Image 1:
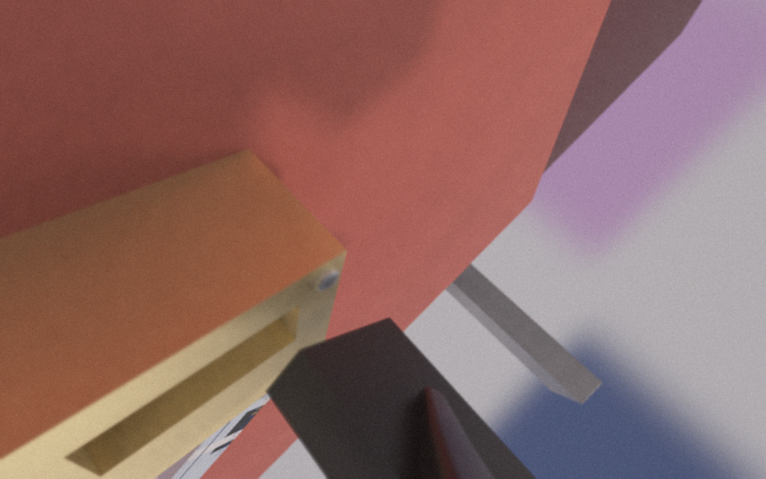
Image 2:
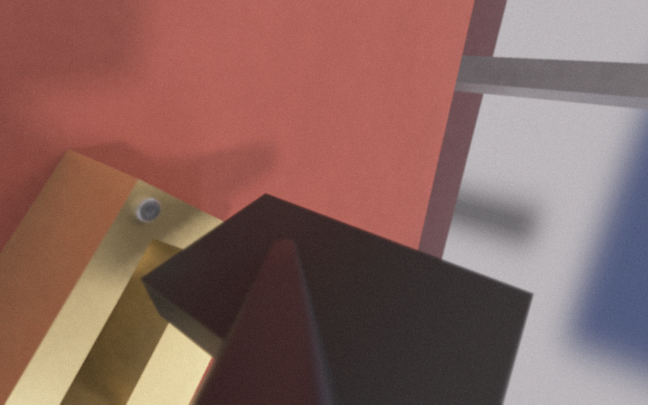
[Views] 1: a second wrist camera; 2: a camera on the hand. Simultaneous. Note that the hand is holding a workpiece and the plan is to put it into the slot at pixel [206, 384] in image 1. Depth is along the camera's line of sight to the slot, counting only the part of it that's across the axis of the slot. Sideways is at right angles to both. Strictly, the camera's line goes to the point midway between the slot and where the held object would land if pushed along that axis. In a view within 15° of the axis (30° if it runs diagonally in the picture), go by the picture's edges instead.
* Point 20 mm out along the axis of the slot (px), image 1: [262, 466]
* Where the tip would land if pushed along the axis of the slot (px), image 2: [194, 236]
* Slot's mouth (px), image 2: [137, 327]
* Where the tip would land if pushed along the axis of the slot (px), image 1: [311, 317]
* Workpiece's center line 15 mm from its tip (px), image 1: [378, 398]
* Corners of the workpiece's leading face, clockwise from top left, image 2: [140, 278], [265, 192], [272, 226], [159, 315]

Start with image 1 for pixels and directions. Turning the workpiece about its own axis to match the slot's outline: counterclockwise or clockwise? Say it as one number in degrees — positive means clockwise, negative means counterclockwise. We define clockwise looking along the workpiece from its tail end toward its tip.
-36
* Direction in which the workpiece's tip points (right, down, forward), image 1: [-0.66, -0.67, 0.34]
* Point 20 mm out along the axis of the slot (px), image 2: [183, 367]
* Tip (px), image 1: [337, 347]

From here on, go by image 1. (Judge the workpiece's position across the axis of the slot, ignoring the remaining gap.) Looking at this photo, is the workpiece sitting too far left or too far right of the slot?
It's sitting too far right.

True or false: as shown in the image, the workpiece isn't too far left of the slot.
True
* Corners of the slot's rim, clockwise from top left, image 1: [63, 457], [300, 304], [295, 339], [100, 477]
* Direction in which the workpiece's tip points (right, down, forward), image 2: [-0.81, -0.29, 0.51]

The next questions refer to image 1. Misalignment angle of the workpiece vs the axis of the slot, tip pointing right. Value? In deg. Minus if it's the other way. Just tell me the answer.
1

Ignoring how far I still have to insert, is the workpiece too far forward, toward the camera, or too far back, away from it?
It's too far back.

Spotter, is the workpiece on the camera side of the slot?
No
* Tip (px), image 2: [217, 247]
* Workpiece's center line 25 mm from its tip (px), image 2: [288, 286]
